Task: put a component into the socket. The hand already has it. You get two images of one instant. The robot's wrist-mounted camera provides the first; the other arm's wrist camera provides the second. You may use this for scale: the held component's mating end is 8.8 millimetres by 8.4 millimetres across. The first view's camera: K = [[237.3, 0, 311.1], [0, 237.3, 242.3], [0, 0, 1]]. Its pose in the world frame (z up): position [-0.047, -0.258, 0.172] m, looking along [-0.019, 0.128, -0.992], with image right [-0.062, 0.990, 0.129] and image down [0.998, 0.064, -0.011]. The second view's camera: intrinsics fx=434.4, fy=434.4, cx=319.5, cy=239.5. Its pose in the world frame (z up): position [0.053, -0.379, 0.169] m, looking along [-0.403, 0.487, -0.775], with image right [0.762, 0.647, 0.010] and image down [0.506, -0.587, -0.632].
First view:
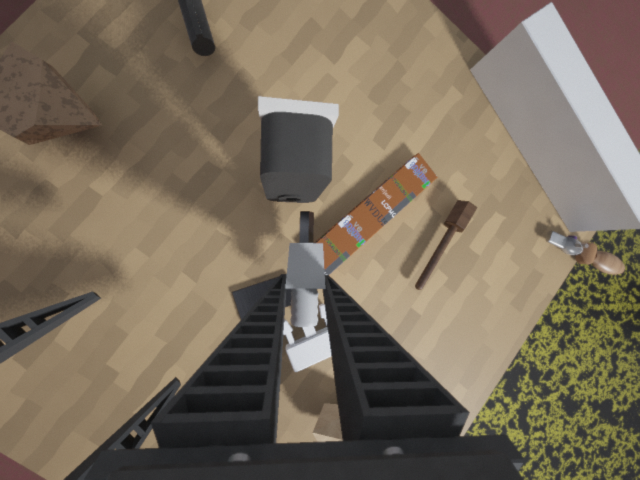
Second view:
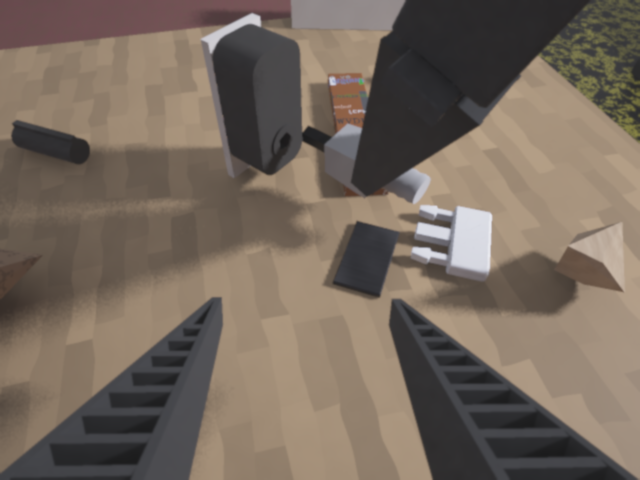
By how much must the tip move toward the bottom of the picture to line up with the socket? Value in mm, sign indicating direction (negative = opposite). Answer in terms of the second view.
+8
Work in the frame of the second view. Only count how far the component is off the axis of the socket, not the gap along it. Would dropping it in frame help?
Yes
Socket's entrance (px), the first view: [292, 199]
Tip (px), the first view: [306, 211]
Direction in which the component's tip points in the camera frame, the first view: [0.02, -1.00, 0.01]
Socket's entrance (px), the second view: [285, 141]
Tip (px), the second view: [306, 133]
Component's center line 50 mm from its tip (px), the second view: [390, 175]
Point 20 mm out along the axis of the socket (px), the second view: [315, 156]
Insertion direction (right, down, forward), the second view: [-0.79, -0.48, 0.38]
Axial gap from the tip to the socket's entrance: 8 mm
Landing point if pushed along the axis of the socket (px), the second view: [294, 127]
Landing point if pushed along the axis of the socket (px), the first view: [306, 198]
